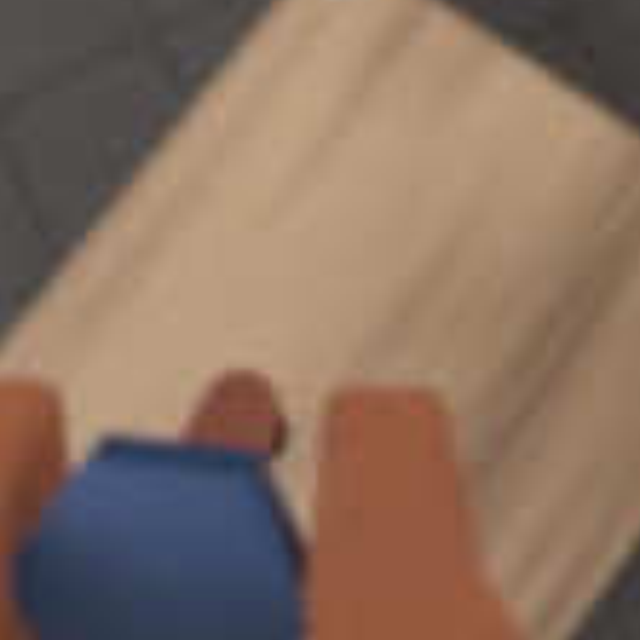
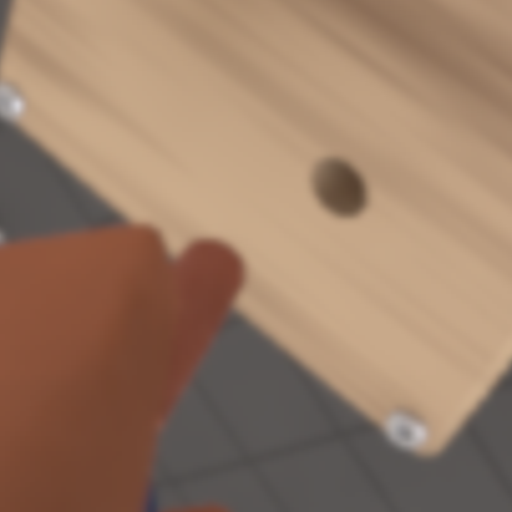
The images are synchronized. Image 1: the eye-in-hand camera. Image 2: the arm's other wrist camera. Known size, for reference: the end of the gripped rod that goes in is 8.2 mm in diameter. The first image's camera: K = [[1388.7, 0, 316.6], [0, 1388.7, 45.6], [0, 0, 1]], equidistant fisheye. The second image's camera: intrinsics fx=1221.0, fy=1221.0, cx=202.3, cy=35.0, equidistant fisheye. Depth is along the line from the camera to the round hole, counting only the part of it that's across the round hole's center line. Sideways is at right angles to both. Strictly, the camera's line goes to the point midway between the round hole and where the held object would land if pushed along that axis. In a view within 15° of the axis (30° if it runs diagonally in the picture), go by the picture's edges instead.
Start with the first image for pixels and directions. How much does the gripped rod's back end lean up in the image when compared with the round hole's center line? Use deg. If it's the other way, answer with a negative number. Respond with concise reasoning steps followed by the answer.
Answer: Tip at (242, 403)
50 mm back along its center line: (164, 585)
If it were straight, that would be at (148, 329)
The difference has a component of 253.5 px down in the image
At about 14.15 px/mm, that's 253.5 / 14.15 = 17.9 mm
Its back end leans asin(17.9 / 50) = 21° that way, so its tip points up in the image
Answer: -21

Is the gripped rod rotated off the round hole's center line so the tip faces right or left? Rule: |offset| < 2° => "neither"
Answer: neither

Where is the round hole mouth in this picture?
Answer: (253, 432)

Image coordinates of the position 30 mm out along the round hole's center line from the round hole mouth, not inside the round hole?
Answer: (216, 407)

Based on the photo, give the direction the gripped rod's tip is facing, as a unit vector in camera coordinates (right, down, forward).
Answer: [0.06, -0.01, 1.00]

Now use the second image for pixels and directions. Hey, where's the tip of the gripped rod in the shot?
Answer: (215, 264)

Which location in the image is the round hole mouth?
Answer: (338, 187)

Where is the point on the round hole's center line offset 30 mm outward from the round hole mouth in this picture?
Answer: (195, 303)

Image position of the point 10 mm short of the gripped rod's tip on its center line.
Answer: (187, 307)

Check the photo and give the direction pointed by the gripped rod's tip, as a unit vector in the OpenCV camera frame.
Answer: [0.30, -0.30, 0.90]

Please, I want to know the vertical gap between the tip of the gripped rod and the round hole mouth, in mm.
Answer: 24.3

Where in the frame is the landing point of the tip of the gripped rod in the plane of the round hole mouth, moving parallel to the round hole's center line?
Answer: (329, 174)

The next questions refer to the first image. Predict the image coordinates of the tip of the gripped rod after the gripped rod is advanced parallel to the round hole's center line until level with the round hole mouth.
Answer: (268, 423)

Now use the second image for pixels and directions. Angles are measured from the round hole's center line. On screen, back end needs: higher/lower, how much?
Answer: Higher, 11°

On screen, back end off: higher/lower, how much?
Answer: Lower, 11°
